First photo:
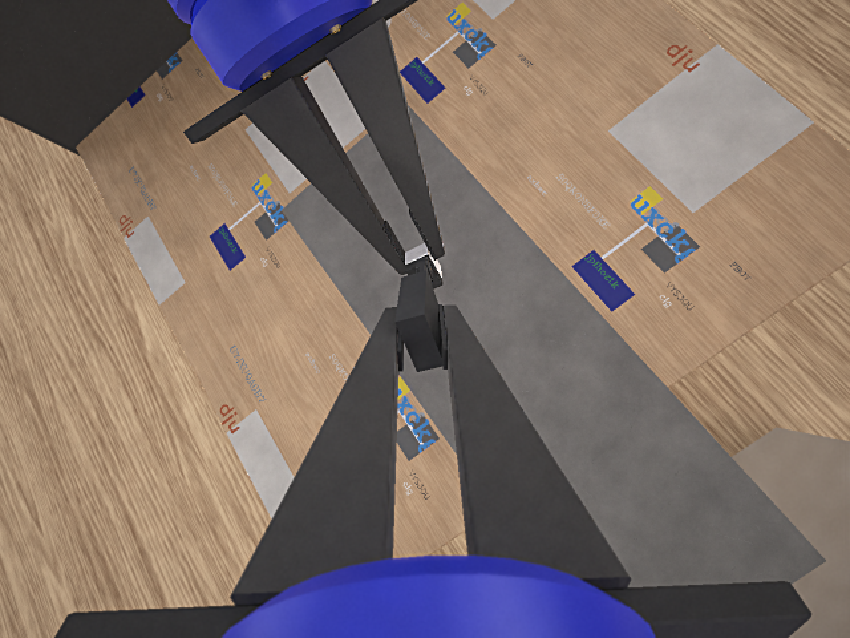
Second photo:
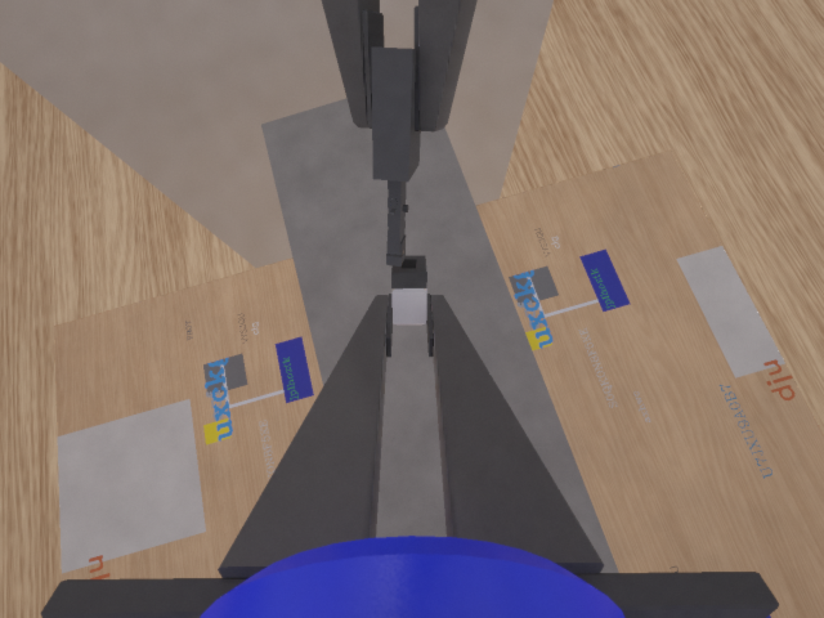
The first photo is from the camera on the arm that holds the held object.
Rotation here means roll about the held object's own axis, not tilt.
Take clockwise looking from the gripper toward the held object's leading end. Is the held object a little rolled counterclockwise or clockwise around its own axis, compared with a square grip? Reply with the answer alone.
counterclockwise
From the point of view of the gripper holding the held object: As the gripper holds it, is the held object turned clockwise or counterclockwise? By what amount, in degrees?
counterclockwise, 17°
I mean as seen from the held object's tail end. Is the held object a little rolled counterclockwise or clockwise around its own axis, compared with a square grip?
counterclockwise
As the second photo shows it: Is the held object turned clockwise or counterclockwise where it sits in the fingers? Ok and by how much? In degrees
counterclockwise, 17°
